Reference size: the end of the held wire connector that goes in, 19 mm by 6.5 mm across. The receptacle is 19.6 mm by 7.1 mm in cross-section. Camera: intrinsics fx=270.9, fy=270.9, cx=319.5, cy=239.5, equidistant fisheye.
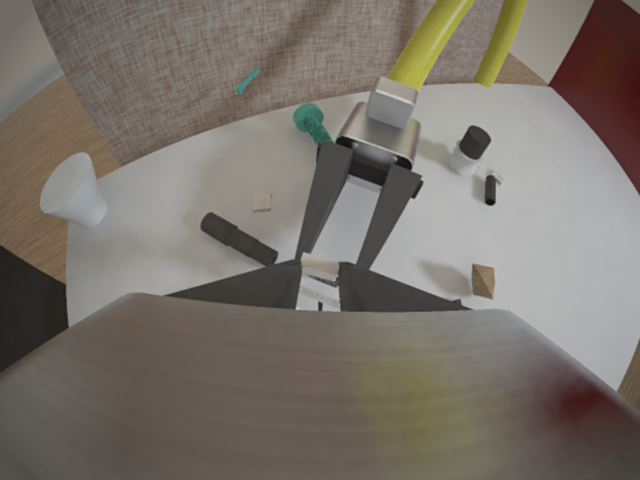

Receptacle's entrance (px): [323, 277]
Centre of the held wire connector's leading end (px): [320, 272]
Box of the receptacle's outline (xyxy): [306, 266, 340, 288]
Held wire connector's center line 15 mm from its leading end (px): [319, 265]
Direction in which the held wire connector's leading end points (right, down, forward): [0.03, 0.35, 0.94]
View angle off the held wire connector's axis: 14°
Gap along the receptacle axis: 6.9 mm
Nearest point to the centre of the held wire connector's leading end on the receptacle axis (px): [324, 273]
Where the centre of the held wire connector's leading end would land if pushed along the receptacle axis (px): [320, 275]
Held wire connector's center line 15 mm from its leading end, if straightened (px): [322, 263]
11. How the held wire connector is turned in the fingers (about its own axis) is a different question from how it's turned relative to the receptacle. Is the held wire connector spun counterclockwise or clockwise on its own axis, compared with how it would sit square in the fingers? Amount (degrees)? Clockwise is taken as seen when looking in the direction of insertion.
Clockwise, 15°
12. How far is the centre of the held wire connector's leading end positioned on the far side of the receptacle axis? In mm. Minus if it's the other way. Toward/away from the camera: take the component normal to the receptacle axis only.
0.6
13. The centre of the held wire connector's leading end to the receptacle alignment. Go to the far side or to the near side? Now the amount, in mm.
Near side, 0.6 mm
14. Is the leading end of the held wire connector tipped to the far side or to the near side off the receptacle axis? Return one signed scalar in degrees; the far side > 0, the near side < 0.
6
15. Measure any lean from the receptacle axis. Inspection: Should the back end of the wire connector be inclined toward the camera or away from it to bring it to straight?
The back end should be inclined 6° away from the camera.
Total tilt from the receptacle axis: 7°
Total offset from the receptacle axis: 2.5 mm
